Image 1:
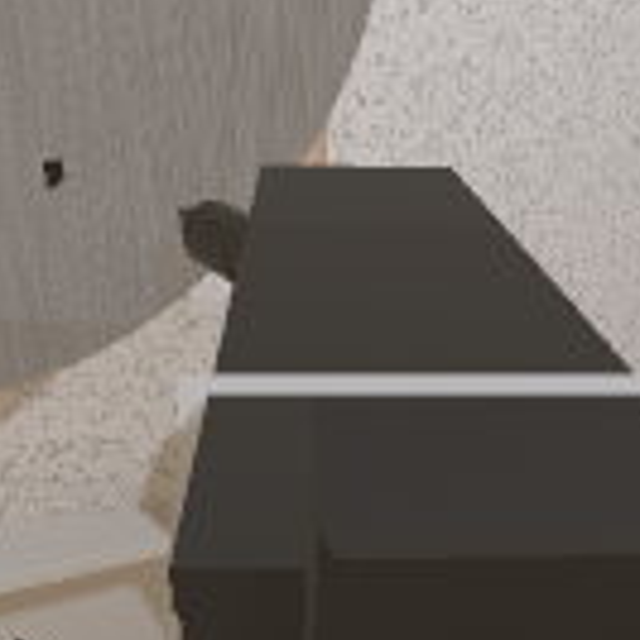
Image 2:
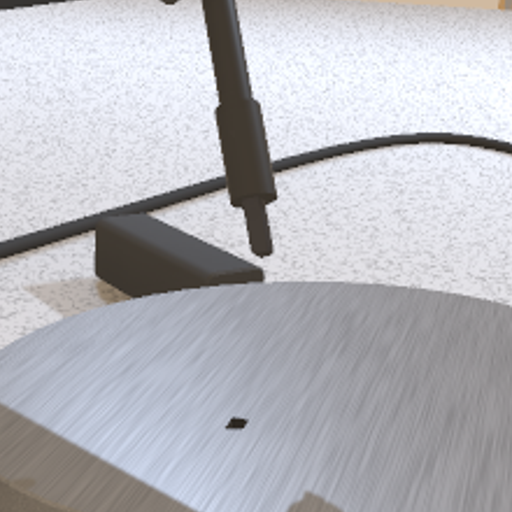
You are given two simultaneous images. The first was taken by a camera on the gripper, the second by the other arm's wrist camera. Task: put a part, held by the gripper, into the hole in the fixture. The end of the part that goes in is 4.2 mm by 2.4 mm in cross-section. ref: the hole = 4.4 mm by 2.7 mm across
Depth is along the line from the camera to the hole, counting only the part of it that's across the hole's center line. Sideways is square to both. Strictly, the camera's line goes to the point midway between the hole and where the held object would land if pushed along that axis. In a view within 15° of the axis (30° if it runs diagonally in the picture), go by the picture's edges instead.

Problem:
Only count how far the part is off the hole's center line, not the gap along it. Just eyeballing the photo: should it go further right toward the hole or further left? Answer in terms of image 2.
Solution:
It should go further left.
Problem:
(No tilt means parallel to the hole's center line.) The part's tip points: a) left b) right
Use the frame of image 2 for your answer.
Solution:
b
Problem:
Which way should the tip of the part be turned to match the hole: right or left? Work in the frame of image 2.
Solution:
Left
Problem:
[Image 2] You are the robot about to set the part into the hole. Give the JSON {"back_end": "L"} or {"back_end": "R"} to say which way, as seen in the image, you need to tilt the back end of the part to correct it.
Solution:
{"back_end": "R"}
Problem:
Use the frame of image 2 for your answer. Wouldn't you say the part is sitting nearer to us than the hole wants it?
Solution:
No
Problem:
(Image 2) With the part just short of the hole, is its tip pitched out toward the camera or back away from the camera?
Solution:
Out toward the camera
